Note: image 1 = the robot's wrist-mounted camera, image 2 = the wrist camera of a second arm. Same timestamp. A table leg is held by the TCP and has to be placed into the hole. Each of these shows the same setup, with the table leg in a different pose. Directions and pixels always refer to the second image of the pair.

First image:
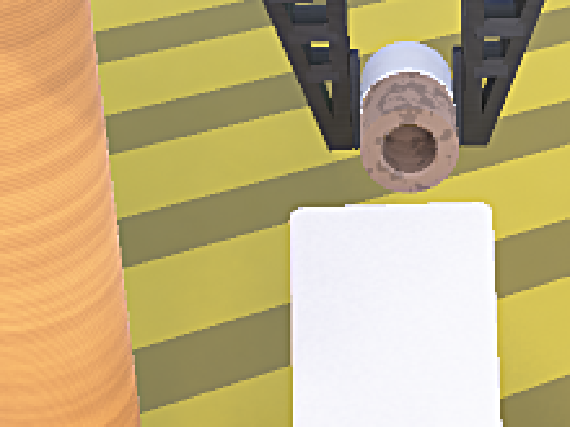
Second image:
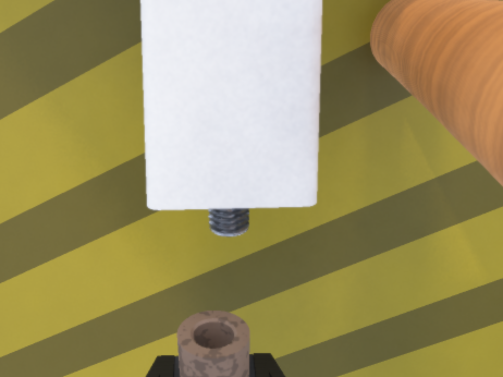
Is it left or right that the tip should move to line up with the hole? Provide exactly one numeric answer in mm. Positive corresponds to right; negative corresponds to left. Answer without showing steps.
-3.6

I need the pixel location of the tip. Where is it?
(229, 227)

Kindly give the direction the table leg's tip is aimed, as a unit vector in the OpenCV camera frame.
[0.02, 0.86, 0.52]

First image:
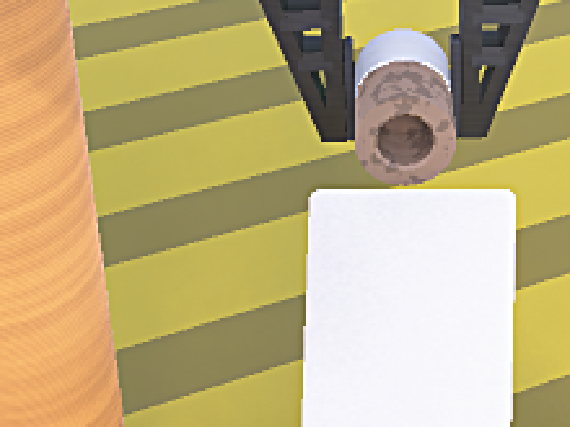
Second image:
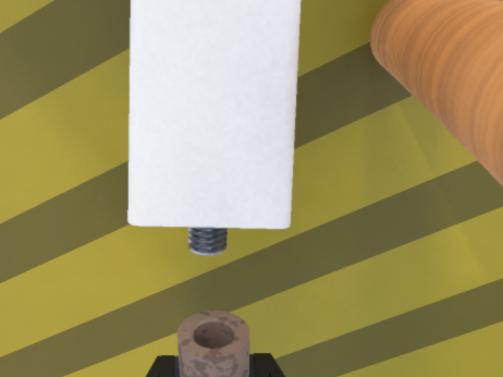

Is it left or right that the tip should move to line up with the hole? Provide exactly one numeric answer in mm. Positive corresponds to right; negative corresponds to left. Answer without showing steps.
0.8

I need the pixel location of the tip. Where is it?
(207, 247)

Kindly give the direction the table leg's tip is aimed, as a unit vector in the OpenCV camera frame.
[-0.03, 0.88, 0.47]
